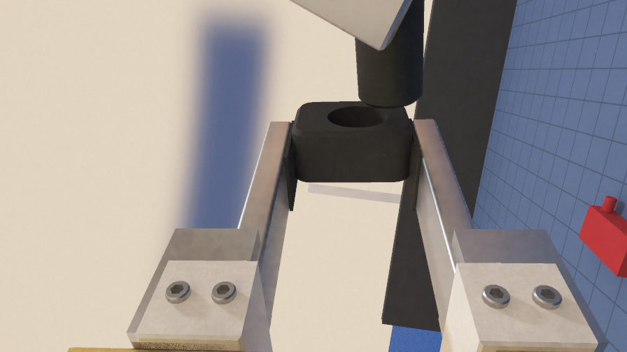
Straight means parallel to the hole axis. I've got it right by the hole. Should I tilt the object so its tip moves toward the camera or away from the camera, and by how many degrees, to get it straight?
Tip toward the camera, 3°
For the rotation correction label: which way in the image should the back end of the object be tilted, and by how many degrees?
Right, 4°
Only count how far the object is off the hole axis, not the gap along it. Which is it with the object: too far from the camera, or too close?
Too close to the camera, 6.2 mm.
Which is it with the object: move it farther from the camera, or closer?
Move it farther from the camera, 6.2 mm.
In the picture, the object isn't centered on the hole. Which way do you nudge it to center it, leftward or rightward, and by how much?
Leftward, 9.4 mm
